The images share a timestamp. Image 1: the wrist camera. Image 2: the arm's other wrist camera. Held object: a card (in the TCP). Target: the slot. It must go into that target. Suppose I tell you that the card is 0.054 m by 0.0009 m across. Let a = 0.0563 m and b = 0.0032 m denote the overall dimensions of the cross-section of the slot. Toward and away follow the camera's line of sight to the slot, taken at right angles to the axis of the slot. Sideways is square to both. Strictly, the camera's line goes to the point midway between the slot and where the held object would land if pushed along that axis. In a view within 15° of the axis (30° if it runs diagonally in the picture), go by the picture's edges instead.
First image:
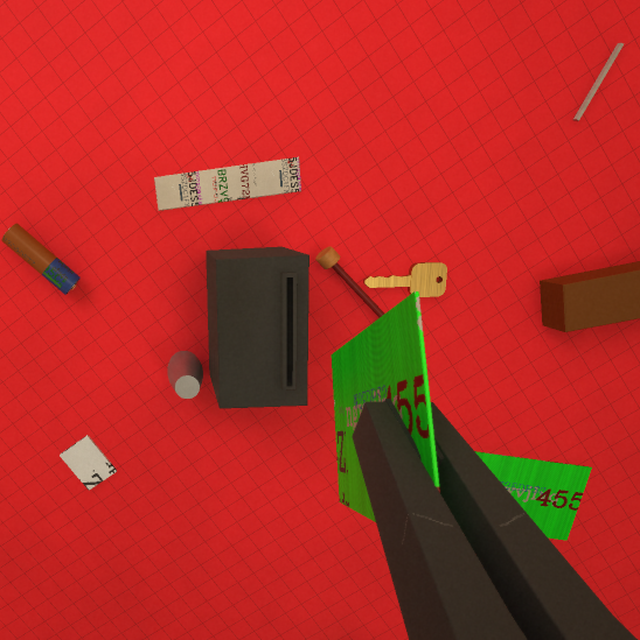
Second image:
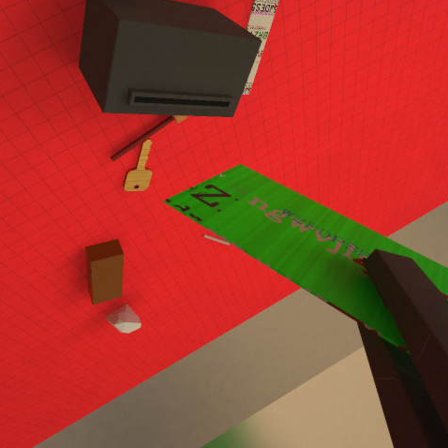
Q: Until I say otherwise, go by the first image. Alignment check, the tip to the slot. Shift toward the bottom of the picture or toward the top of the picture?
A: Up
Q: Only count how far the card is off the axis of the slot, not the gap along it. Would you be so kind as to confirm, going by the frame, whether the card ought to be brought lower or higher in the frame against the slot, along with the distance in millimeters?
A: Higher, 20 mm
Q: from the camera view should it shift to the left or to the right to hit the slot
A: to the left
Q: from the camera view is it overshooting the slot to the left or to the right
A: to the right
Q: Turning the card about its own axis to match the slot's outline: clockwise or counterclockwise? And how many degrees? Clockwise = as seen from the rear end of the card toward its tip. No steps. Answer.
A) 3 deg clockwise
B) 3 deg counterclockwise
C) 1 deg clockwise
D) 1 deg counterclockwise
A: B
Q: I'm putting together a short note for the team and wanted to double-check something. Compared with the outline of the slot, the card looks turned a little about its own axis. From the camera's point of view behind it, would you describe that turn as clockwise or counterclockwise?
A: Clockwise
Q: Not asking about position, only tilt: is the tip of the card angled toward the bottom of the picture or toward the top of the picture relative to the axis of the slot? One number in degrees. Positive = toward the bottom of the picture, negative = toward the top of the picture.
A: 26
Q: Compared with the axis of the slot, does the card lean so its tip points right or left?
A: Right
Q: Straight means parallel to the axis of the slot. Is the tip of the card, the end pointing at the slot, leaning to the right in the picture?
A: Yes
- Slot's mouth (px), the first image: (289, 333)
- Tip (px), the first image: (336, 425)
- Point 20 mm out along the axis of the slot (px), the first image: (301, 344)
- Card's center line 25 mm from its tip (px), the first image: (353, 423)
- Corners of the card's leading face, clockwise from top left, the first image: (331, 358), (333, 358), (341, 498), (339, 498)
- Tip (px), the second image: (207, 180)
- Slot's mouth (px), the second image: (184, 102)
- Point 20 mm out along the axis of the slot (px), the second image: (201, 121)
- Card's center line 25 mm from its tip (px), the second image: (263, 211)
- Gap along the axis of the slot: 63 mm
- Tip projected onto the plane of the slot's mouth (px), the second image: (149, 102)
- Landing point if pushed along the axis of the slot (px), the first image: (291, 370)
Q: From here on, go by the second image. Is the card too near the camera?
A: Yes
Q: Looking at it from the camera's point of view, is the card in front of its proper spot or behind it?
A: front
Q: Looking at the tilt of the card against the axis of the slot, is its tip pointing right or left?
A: Left
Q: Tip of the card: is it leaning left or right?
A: Left.
